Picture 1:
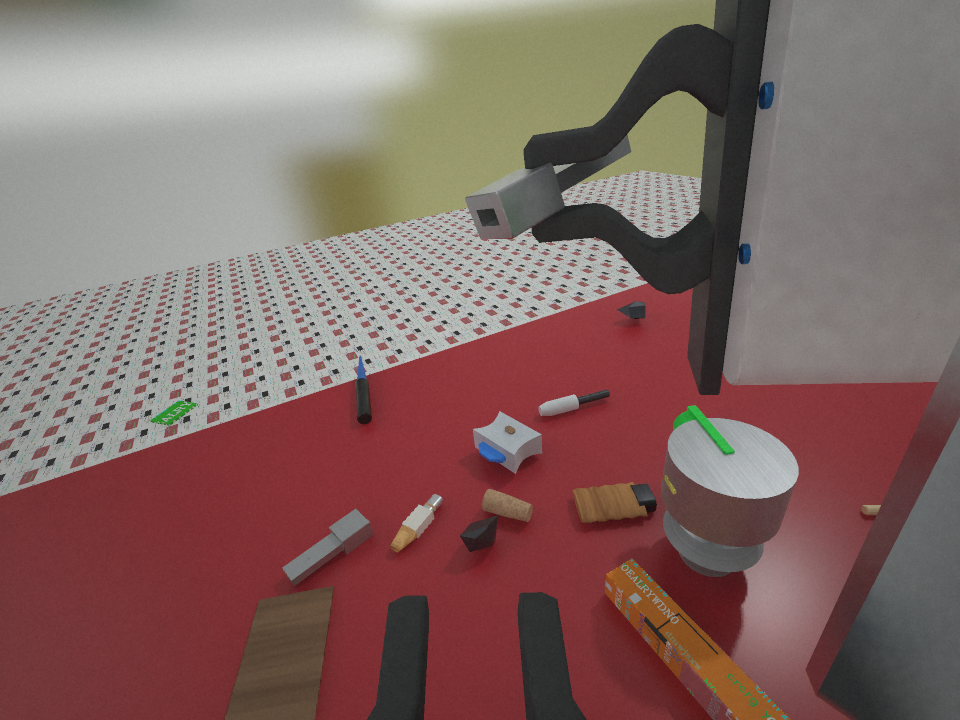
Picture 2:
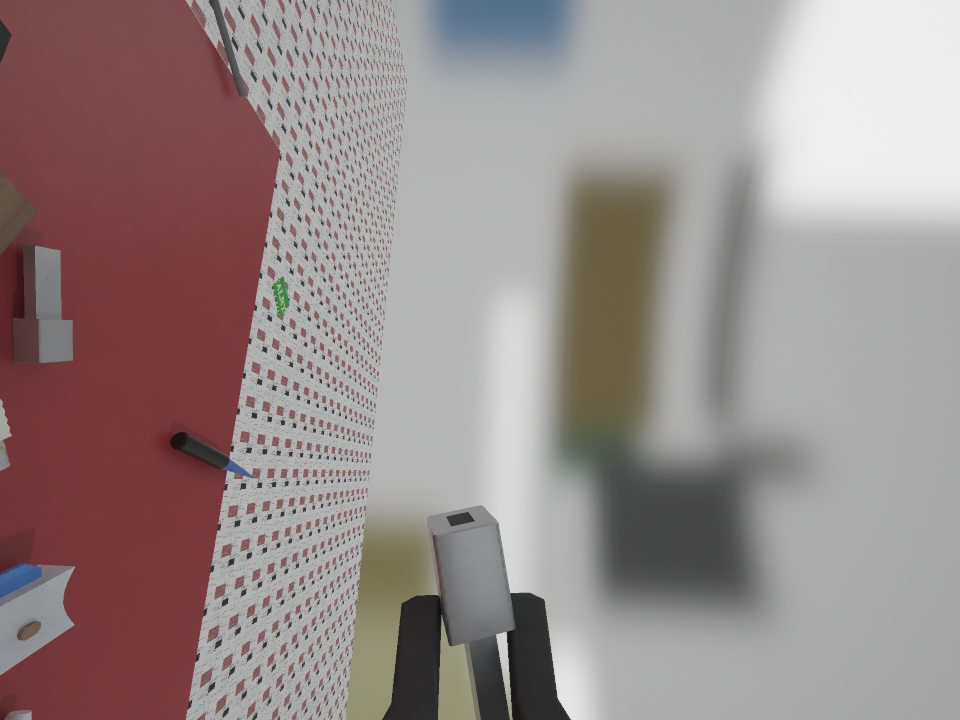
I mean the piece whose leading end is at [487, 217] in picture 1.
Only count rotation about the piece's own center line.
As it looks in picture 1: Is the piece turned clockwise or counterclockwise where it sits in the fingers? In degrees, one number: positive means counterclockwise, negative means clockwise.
9

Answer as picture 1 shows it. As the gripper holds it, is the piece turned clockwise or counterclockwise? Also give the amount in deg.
Counterclockwise, 9 degrees

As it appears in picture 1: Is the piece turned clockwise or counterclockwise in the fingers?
Counterclockwise

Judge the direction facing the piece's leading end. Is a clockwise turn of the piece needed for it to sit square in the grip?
Yes
